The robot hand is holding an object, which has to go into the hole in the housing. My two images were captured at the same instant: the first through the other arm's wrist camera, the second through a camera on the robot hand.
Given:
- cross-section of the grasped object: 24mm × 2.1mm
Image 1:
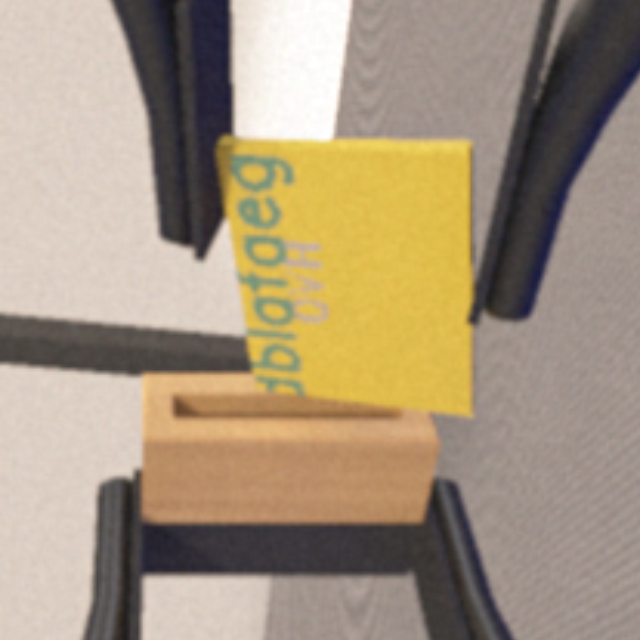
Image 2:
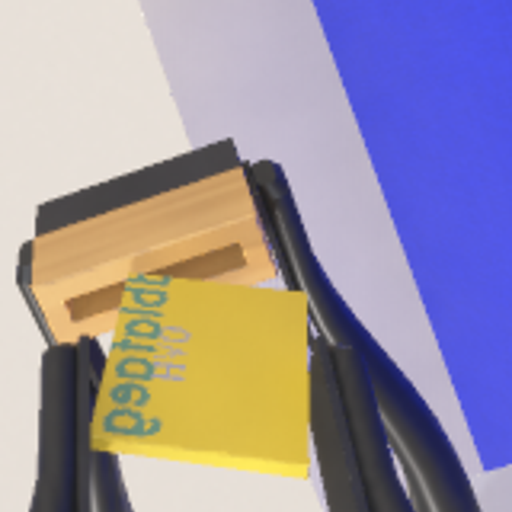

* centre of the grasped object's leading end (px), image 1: (361, 397)
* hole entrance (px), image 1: (286, 404)
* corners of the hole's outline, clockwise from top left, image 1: (173, 393), (396, 393), (402, 417), (174, 417)
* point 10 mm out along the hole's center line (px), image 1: (293, 337)
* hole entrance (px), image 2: (155, 283)
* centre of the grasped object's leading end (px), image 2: (215, 288)
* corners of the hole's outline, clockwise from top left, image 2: (63, 301), (239, 242), (247, 265), (74, 322)
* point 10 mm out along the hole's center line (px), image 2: (160, 326)
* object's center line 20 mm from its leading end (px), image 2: (204, 385)
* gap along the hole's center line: 2.9 mm
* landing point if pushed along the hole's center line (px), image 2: (213, 276)
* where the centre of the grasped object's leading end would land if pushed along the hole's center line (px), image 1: (358, 416)

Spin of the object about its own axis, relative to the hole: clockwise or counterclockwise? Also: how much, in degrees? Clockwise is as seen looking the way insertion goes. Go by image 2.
22° clockwise

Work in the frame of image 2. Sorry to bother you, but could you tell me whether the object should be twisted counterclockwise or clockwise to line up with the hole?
Counterclockwise

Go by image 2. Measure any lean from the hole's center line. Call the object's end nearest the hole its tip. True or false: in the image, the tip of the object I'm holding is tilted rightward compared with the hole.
True

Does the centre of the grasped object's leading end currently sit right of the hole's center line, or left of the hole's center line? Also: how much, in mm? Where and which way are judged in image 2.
8.1 mm right

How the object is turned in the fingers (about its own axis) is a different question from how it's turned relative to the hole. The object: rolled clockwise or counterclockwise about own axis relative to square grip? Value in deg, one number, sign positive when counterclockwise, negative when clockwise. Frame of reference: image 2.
0
